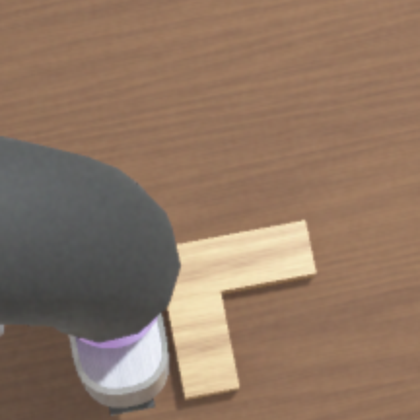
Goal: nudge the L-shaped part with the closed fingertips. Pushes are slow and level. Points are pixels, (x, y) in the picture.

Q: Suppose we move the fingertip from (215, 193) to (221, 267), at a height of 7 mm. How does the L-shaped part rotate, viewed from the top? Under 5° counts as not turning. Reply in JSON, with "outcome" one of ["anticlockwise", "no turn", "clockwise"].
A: {"outcome": "no turn"}
